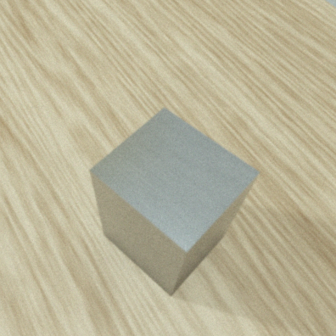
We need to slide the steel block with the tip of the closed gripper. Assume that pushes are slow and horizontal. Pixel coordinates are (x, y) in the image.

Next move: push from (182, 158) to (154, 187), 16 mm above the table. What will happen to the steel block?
It slides, and turns counterclockwise by about 10° (seen from above).
